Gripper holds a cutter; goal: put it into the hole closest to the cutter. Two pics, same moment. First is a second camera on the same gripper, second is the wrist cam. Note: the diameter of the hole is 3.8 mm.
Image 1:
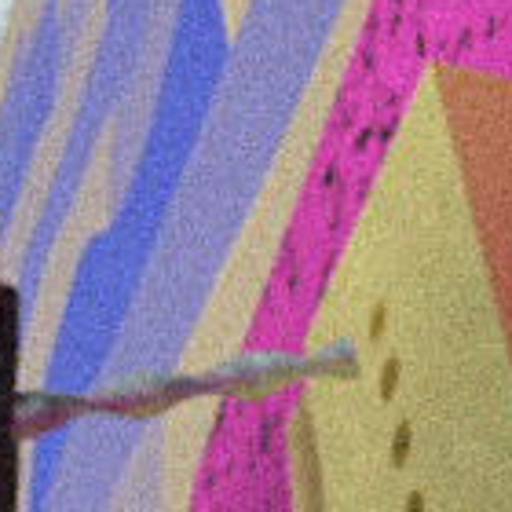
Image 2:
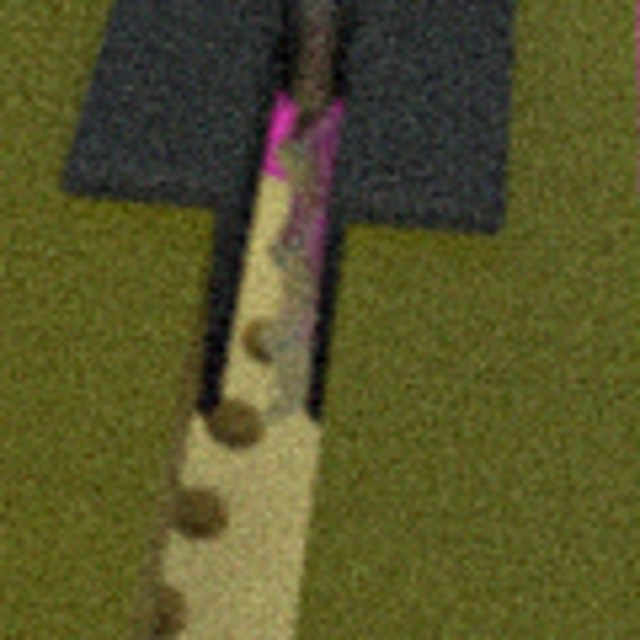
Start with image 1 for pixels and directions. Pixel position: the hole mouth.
[389, 379]
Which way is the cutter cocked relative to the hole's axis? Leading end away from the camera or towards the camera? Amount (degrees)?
away, 6 degrees
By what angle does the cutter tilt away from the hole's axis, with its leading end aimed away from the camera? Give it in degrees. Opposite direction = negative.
6
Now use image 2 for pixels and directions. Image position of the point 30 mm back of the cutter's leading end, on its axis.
[314, 84]
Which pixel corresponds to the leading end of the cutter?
[285, 404]
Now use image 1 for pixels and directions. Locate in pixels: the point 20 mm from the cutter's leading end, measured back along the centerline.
[104, 401]
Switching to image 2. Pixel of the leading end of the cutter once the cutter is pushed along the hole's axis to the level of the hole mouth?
[264, 451]
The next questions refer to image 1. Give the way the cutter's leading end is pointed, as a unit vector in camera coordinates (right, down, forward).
[0.94, -0.09, 0.32]
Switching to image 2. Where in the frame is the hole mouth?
[234, 423]
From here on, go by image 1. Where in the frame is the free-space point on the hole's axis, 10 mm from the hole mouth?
[267, 354]
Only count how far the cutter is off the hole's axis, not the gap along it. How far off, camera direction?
2.2 mm too close to the camera.
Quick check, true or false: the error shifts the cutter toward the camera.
True
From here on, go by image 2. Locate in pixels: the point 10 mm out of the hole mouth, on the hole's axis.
[290, 299]
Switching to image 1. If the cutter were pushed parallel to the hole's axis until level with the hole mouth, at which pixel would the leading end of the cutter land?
[400, 368]
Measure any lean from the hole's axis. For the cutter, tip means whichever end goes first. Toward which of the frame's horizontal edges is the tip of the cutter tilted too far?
Toward the top edge
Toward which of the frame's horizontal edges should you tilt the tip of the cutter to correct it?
Toward the bottom edge
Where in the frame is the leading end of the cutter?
[353, 358]
